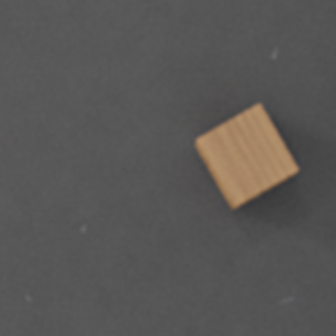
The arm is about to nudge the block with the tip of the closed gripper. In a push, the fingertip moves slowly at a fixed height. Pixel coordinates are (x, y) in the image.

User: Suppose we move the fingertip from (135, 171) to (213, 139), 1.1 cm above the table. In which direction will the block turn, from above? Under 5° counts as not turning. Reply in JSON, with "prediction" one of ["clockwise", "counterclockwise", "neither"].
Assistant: {"prediction": "clockwise"}
